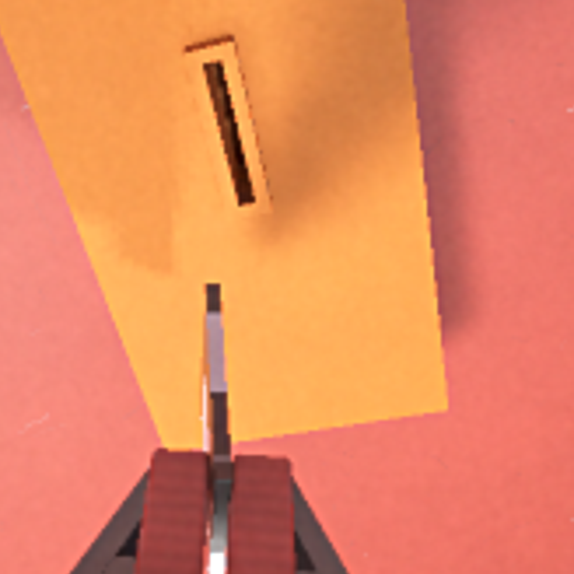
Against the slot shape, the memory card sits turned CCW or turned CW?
CW

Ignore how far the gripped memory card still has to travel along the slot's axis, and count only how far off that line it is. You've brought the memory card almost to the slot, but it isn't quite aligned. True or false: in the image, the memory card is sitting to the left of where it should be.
True

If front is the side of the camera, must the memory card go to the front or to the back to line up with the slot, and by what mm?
To the front, 22.0 mm.

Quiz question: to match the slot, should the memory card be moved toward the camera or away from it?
Toward it

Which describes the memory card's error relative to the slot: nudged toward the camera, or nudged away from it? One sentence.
It's nudged away from the camera.

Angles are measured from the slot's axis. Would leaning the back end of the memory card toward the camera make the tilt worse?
No

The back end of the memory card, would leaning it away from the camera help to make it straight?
No

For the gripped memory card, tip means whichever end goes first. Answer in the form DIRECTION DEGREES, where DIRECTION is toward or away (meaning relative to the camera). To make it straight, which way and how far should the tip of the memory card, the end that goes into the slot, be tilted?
away 9

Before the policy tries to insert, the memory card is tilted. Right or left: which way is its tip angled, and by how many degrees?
Left, 2 degrees

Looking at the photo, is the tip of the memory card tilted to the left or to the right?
To the left.
